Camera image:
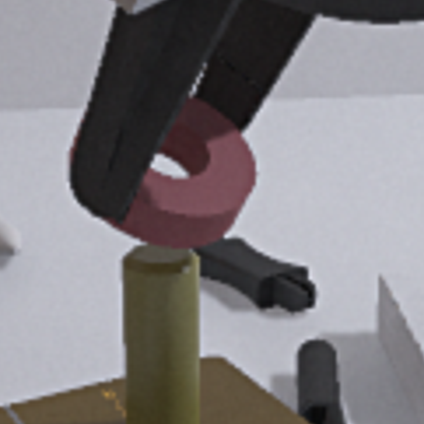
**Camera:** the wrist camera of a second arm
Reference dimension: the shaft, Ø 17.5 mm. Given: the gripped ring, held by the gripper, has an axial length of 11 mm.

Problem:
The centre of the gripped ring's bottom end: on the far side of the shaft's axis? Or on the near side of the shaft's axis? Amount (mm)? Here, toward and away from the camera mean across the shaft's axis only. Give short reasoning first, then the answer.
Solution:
Leading end at (154, 181), shaft at (160, 252)
Gap along the axis ≈ 16.1 mm
Pushed straight on, it lands at (155, 249)
Its miss has a component of 2.6 px to the far side
Scale that way ≈ 1.62 px/mm
Offset = 2.6 / 1.62 = 1.6 mm
Answer: far side, 1.6 mm

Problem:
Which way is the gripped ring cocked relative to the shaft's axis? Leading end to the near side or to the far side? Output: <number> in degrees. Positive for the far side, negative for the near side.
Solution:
25

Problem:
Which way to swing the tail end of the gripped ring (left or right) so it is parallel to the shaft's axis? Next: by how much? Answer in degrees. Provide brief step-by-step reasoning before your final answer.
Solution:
Leading end at (154, 181)
10 mm back along its center line: (169, 148)
If it were straight, that would be at (153, 136)
The difference has a component of 15.5 px right
At about 4.66 px/mm, that's 15.5 / 4.66 = 3.3 mm
Its tail end leans asin(3.3 / 10) = 19° that way, so its leading end points left
Answer: left, 19 degrees
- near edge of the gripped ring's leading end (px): (141, 242)
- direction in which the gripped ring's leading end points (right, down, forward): [-0.30, 0.64, 0.71]
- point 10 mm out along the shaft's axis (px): (159, 209)
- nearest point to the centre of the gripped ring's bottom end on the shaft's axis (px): (159, 183)
